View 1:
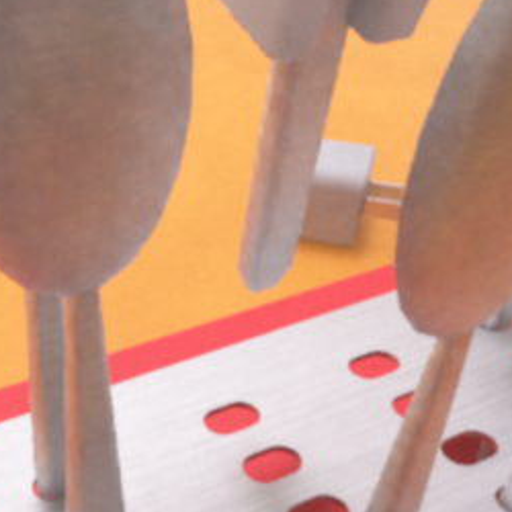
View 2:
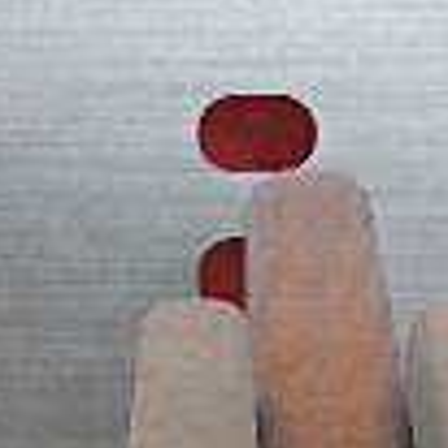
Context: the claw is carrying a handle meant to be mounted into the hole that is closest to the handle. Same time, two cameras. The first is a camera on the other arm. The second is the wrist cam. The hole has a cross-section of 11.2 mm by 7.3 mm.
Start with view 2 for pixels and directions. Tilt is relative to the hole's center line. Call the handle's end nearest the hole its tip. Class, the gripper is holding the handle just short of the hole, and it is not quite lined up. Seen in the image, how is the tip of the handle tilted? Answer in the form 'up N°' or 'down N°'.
up 8°
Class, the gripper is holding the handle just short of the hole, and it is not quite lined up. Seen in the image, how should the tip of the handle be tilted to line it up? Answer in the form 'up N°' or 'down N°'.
down 8°
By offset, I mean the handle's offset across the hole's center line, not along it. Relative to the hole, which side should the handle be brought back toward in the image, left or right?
Left
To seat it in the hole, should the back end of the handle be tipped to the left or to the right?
right
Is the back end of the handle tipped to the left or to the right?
left
